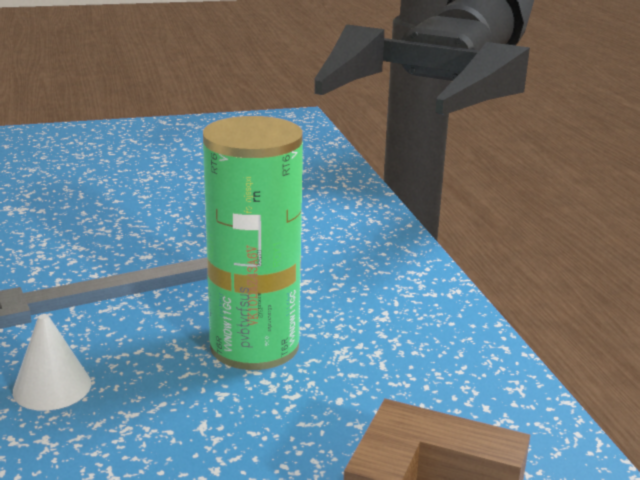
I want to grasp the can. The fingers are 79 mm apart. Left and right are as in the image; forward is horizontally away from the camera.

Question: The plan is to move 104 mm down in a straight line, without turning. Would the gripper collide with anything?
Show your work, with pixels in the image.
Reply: Path of the gripper's tip: [377, 96] to [369, 241]
Height above the table: 122 mm to 18 mm
After 94 mm, the body of the gripper hits the table at [444, 180].
Answer: Yes.
